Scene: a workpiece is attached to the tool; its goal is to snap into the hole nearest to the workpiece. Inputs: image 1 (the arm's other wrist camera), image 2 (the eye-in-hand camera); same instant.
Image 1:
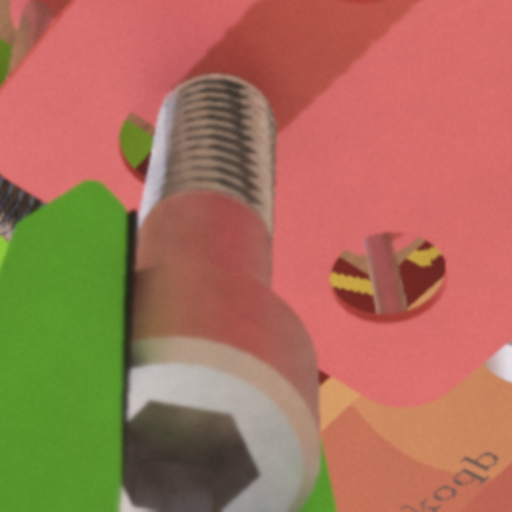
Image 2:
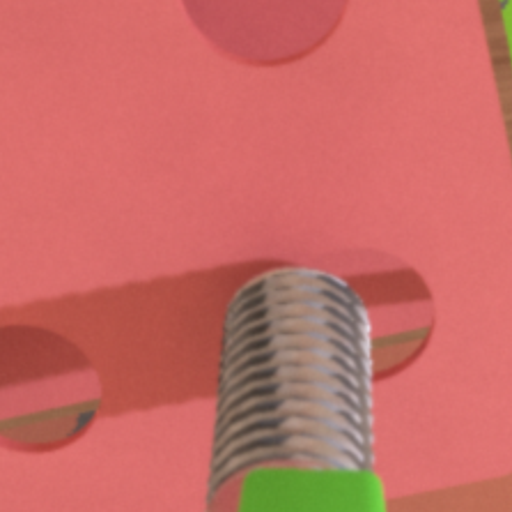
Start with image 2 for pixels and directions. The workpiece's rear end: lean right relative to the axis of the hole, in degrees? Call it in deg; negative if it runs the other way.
0
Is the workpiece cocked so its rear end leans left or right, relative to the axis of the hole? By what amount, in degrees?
0°
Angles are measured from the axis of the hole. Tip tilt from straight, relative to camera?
7° toward the camera.
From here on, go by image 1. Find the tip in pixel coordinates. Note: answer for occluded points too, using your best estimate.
[217, 123]
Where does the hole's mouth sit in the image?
[180, 144]
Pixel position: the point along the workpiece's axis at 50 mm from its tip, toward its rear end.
[192, 353]
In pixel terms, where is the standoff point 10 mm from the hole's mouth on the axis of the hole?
[179, 187]
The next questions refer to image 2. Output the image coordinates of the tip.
[296, 323]
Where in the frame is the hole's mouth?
[356, 317]
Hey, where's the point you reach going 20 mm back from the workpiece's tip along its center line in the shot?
[292, 445]
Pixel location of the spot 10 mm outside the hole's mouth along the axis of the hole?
[357, 366]
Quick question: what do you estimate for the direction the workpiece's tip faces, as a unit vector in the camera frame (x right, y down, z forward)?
[0.05, -0.61, 0.79]
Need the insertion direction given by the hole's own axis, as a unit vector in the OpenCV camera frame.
[0.05, -0.51, 0.86]
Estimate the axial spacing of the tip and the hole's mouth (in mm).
1.0 mm
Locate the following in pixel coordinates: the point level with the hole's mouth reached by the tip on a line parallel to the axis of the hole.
[296, 318]
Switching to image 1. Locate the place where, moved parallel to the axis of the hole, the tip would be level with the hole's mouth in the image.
[217, 119]
